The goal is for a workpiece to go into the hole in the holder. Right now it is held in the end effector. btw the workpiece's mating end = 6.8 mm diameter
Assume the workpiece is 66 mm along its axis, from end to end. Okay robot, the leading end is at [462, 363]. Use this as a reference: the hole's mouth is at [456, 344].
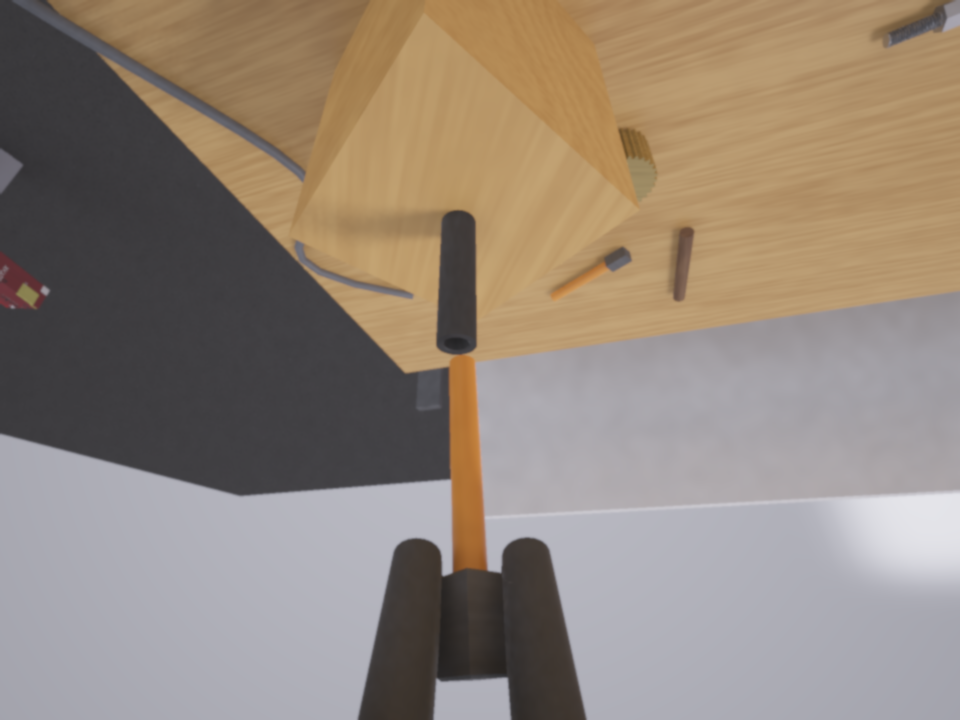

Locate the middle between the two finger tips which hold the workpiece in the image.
[471, 563]
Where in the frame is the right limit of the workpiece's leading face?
[475, 362]
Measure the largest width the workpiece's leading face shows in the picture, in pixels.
26
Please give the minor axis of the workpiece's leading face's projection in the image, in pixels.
16
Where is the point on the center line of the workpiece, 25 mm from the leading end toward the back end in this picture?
[465, 451]
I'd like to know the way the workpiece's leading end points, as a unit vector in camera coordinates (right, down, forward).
[-0.05, -0.79, 0.62]
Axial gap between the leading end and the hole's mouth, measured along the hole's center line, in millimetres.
8.1 mm
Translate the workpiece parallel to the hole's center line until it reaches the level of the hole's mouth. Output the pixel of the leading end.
[462, 336]
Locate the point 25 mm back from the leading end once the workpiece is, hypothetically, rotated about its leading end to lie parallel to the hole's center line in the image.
[461, 457]
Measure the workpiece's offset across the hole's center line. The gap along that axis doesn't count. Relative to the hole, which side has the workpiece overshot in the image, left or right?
Right
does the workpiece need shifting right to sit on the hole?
no
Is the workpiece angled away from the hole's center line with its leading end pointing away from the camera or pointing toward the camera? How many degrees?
9.2° away
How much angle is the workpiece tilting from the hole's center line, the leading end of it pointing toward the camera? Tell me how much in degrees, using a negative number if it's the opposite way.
-9.2
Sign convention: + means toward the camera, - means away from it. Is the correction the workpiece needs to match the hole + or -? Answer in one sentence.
The correction is -.
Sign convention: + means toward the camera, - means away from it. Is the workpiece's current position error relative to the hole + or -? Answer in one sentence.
The error is +.
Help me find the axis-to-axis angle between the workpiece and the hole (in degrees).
9.5
